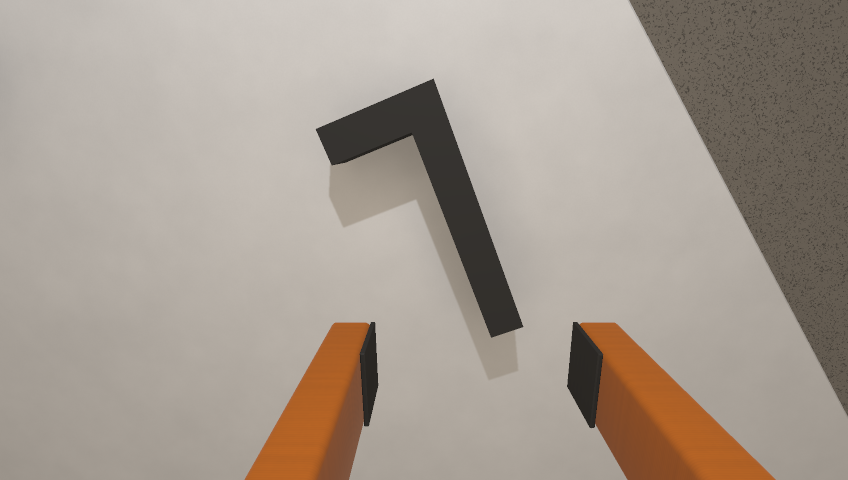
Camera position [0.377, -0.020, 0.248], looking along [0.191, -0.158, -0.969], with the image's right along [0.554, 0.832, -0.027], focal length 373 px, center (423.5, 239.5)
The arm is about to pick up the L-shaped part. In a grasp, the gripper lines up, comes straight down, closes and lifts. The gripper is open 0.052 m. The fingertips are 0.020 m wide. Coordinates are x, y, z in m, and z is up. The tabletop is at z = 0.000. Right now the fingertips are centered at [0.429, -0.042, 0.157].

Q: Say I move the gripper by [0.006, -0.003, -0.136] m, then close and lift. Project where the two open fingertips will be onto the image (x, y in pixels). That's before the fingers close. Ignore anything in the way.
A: [411, 247] and [493, 246]

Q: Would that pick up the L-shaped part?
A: No.

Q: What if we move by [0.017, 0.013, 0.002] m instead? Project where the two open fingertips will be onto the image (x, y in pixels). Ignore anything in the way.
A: [452, 382] and [648, 383]

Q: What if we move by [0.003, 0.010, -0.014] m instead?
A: [414, 320] and [587, 320]

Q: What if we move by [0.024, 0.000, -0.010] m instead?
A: [426, 393] and [595, 394]

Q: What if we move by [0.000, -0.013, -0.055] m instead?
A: [370, 298] and [494, 298]

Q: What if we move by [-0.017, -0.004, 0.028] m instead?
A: [287, 376] and [558, 377]

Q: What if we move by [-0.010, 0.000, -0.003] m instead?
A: [357, 321] and [548, 321]

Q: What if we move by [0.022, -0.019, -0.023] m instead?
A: [379, 391] and [528, 392]

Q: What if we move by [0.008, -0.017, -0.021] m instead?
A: [359, 360] and [513, 360]
